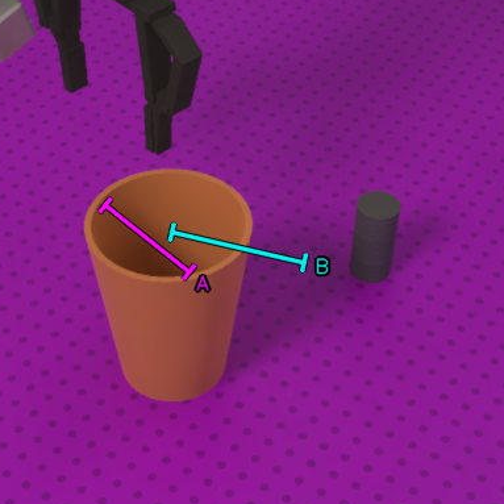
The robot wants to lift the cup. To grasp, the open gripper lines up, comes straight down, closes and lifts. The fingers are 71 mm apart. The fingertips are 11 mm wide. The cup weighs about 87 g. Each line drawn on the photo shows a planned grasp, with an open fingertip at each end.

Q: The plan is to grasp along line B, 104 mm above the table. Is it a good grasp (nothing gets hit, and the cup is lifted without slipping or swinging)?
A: Yes.
